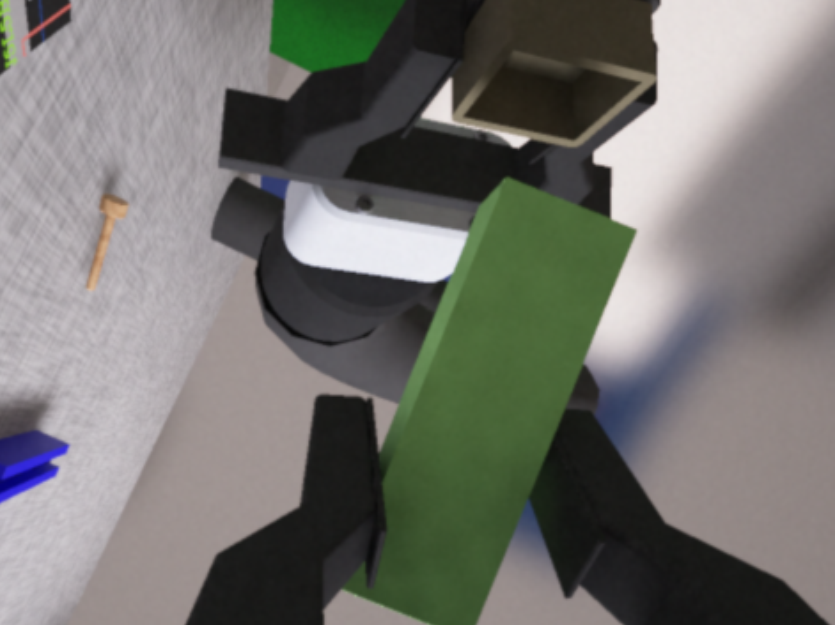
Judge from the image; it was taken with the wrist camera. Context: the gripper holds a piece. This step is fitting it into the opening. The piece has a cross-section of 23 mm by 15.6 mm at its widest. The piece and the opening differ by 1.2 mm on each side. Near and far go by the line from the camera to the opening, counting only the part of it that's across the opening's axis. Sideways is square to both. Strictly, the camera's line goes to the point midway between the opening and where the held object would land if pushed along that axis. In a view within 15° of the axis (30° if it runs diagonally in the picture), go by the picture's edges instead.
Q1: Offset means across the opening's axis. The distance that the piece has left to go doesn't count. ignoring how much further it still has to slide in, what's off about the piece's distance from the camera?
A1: it's too close
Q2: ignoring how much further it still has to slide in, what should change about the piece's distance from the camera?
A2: make it farther
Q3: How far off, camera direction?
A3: 1.9 mm too close to the camera.
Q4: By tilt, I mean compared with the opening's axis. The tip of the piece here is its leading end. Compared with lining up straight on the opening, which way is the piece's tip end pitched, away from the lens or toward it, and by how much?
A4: Toward the lens, 2.6°
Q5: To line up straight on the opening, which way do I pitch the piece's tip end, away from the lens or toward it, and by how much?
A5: Away from the lens, 2.6°
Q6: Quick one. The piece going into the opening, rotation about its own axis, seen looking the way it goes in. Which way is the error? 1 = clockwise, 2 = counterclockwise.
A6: 2
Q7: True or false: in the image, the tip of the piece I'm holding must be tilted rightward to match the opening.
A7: False
